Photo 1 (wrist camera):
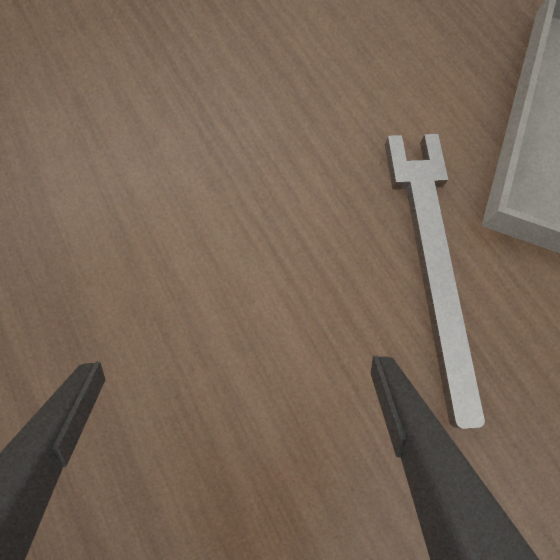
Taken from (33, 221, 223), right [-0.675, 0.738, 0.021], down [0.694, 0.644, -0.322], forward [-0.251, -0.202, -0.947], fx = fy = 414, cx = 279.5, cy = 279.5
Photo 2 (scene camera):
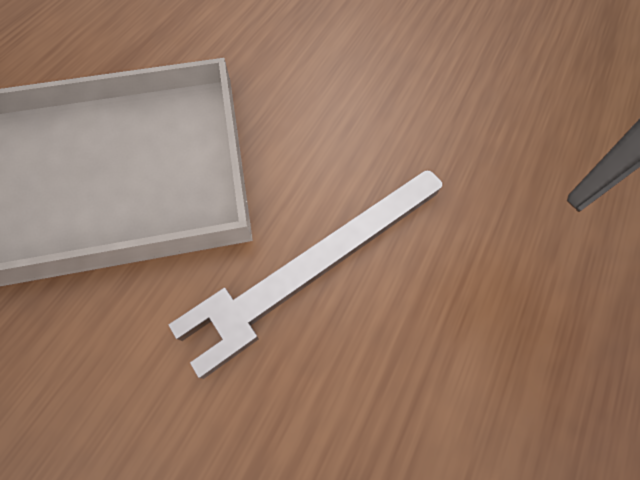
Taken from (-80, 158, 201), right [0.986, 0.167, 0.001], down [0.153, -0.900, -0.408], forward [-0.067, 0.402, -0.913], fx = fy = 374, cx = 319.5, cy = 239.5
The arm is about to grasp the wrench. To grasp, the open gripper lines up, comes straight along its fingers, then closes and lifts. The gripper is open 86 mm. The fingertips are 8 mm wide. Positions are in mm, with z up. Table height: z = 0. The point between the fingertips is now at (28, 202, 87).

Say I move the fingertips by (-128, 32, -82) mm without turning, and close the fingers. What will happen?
It's held firmly, and lifts cleanly.
